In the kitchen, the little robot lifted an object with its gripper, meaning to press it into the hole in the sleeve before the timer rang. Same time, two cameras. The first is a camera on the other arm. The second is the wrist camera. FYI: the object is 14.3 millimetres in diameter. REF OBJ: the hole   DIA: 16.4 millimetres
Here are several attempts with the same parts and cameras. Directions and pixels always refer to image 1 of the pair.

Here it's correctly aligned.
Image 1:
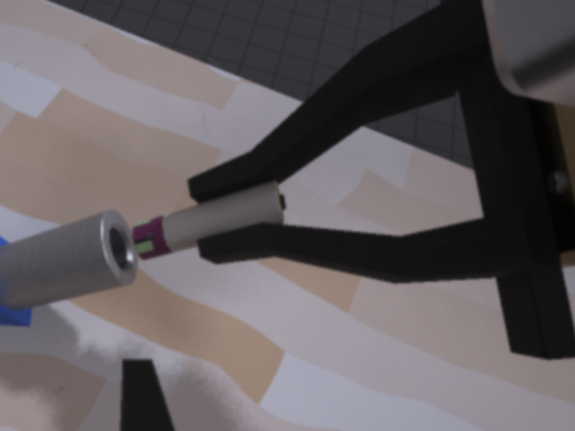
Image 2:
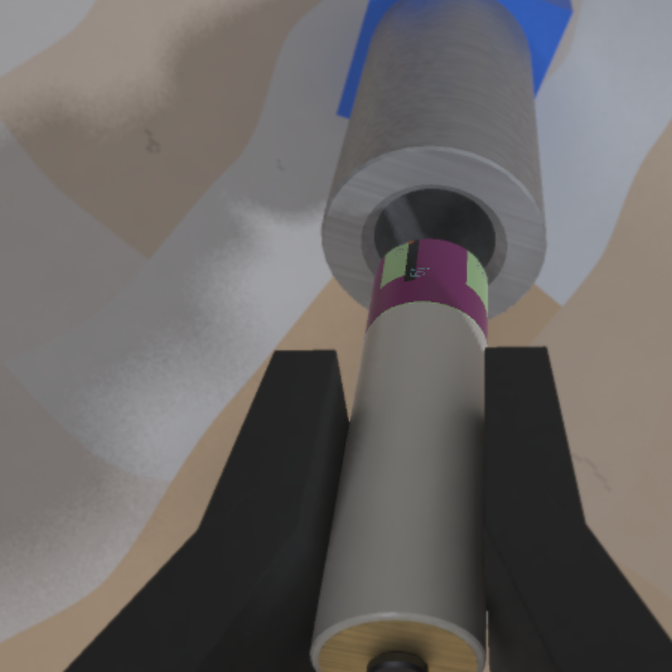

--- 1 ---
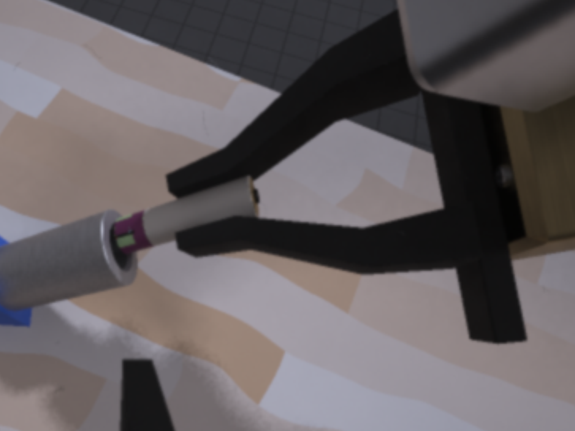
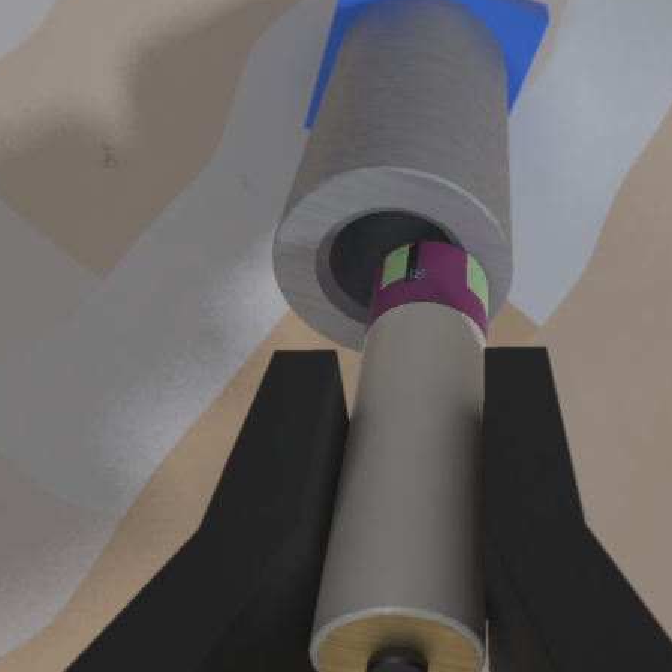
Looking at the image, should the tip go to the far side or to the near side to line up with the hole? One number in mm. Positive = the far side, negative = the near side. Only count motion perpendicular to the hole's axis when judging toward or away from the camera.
-3
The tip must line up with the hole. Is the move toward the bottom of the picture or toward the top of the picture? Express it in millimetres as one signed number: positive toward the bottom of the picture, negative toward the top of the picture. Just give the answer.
4
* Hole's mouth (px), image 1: (121,247)
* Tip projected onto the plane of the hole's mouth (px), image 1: (121,236)

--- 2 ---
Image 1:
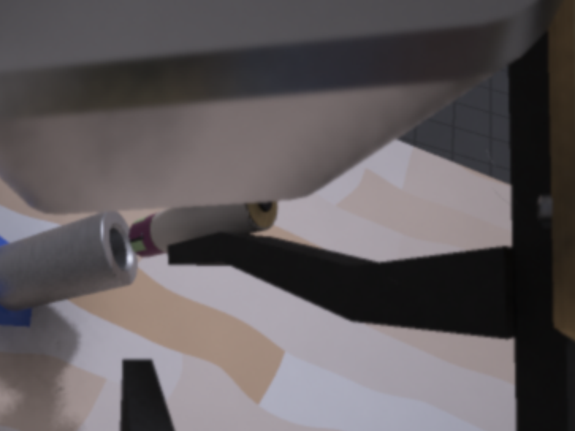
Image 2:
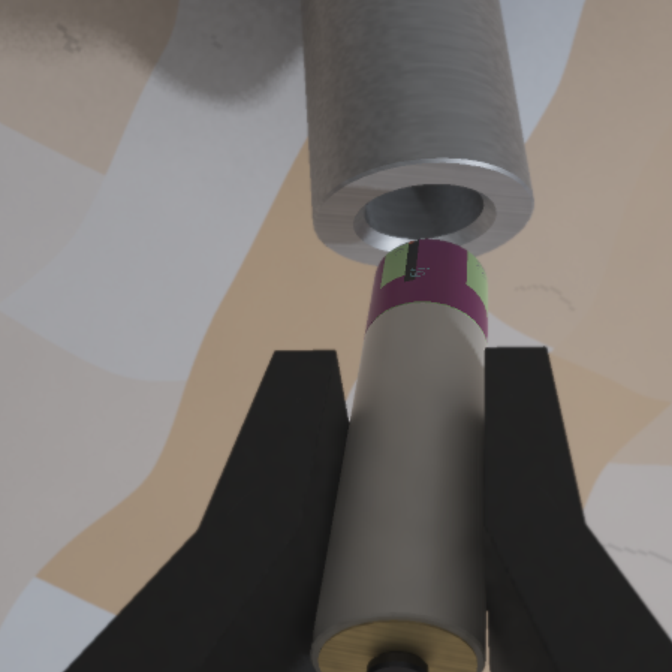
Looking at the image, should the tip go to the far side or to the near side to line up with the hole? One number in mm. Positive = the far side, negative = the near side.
4
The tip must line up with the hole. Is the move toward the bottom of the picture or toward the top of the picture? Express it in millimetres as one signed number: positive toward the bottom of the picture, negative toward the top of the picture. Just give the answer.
1
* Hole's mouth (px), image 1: (121,247)
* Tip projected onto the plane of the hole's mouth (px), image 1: (116,246)

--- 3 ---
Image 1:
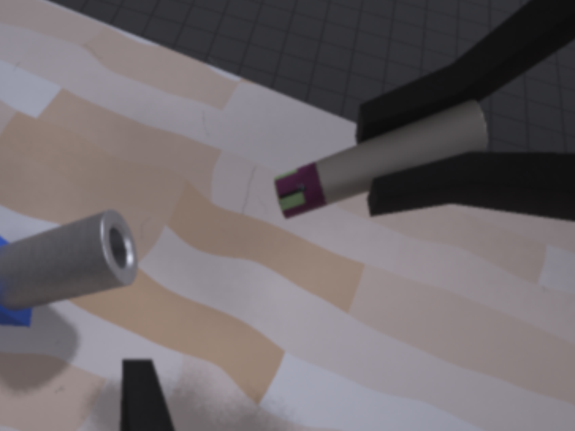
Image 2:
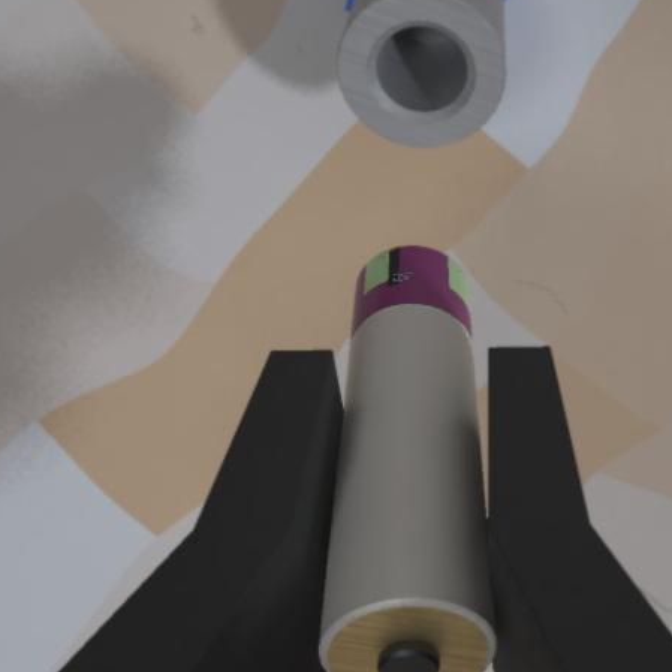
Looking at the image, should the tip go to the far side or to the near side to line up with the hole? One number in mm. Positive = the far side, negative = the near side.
-4
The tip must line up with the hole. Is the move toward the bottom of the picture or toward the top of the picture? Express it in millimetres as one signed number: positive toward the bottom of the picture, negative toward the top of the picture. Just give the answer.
1
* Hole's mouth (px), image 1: (121,247)
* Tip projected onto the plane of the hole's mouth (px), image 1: (124,243)

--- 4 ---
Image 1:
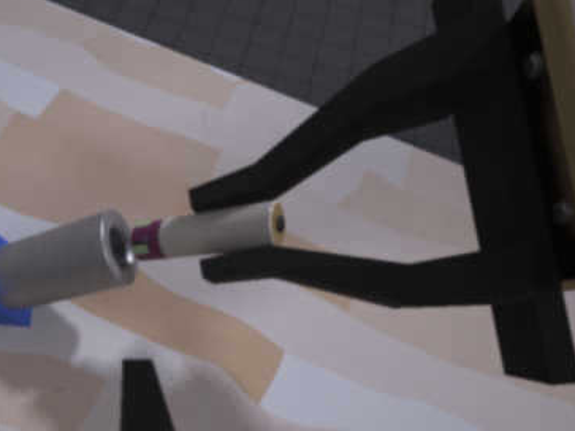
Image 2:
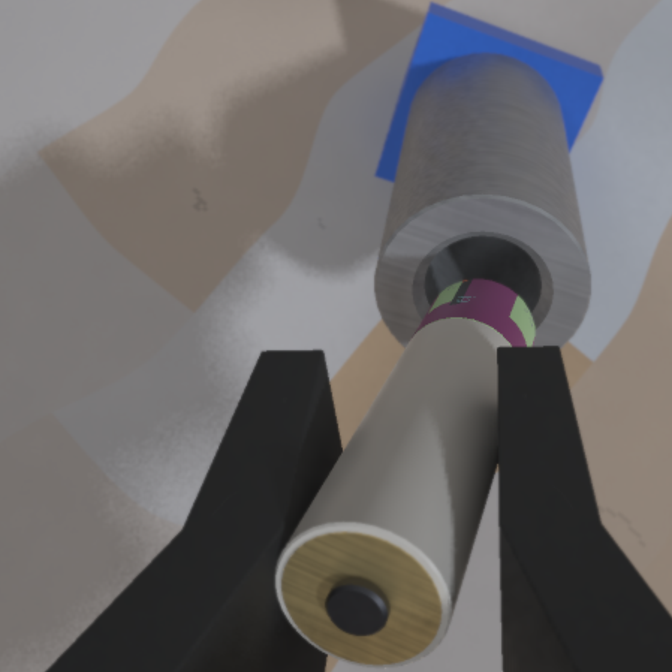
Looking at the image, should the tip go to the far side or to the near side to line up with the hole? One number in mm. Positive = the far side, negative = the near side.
0
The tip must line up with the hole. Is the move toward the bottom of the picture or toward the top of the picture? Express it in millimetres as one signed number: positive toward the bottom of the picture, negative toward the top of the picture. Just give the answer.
0
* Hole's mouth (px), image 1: (121,247)
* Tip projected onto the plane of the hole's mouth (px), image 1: (121,247)

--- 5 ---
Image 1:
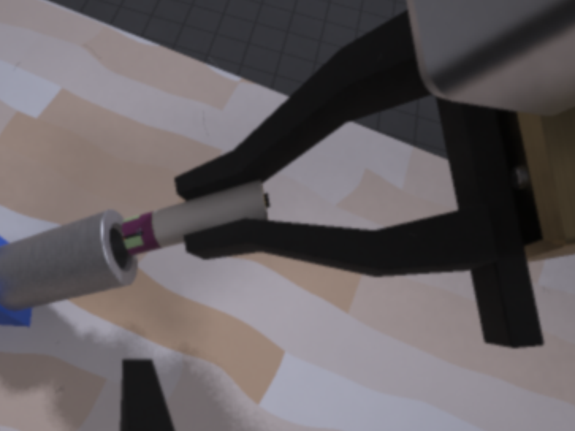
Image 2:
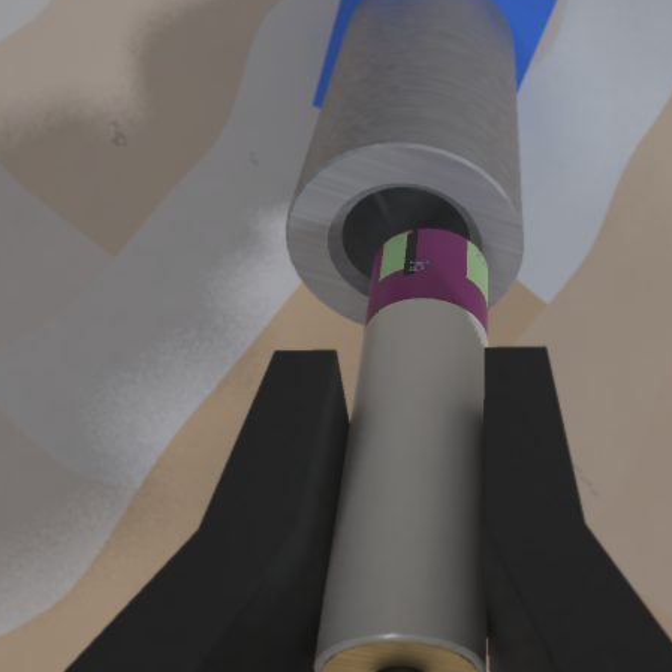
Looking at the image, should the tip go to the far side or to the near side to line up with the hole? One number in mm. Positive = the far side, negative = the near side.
-2
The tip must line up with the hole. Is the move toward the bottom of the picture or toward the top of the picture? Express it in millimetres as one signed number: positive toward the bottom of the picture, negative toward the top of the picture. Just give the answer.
3
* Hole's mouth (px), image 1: (121,247)
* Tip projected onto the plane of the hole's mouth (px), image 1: (121,239)
